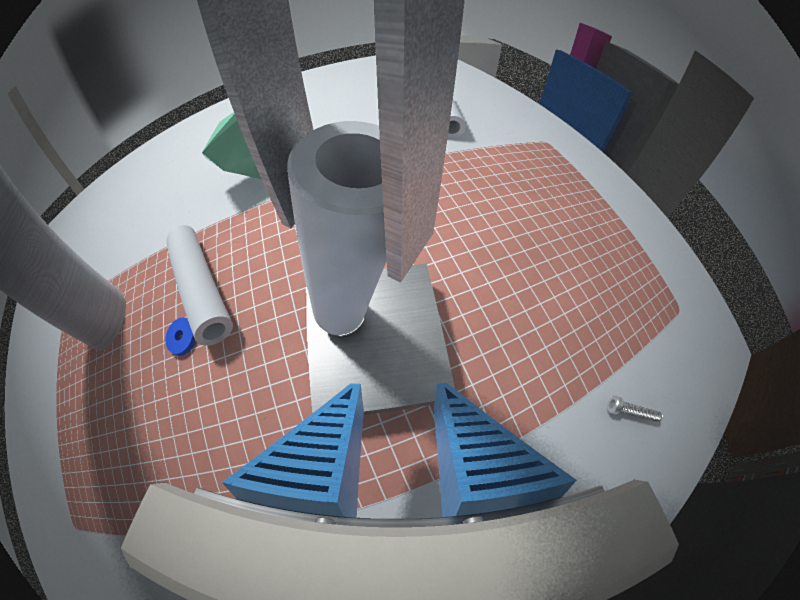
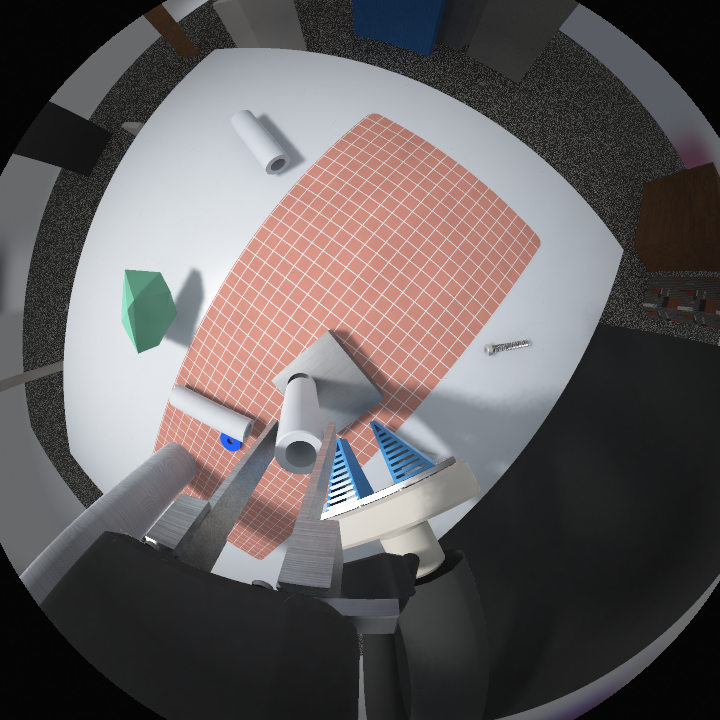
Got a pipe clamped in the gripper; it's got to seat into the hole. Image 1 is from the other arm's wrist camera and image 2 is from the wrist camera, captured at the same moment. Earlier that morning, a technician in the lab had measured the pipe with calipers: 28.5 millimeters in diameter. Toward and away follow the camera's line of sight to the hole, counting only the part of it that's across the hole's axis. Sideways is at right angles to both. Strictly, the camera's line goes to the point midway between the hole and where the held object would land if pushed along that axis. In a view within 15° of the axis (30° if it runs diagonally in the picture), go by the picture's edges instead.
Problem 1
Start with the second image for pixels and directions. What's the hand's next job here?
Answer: Swing the pipe's back end 14 degrees left, pivoting on its leading end. Shift the pipe 1.8 mm left and 1.9 mm up in the image. Then push it straight in.
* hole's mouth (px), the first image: (340, 311)
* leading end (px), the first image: (338, 308)
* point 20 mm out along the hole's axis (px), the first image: (333, 295)
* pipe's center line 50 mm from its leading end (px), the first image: (342, 269)
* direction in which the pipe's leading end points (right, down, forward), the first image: [-0.22, 0.32, 0.92]
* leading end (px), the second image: (301, 392)
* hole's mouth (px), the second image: (301, 387)
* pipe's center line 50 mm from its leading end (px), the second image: (300, 414)
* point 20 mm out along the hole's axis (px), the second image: (295, 394)
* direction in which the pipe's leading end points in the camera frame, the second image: [-0.25, -0.19, 0.95]
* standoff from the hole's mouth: 8.9 mm
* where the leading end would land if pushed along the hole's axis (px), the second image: (303, 389)
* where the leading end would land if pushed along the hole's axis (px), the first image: (341, 315)

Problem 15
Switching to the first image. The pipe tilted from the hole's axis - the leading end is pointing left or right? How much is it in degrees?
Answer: left, 8 degrees

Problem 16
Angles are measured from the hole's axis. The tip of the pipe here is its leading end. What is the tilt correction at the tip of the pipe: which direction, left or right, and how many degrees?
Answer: Right, 8°
